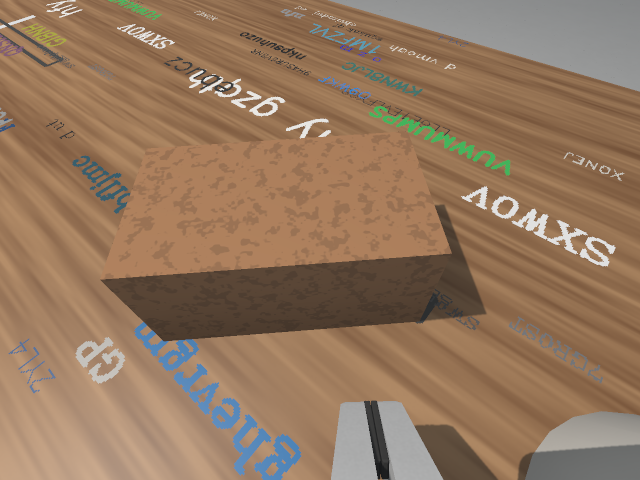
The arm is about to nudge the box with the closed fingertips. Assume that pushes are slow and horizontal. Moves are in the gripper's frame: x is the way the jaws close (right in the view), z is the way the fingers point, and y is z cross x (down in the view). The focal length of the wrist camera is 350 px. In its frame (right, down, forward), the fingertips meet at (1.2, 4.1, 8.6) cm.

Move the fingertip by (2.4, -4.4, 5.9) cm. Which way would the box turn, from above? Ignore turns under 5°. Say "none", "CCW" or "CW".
CCW
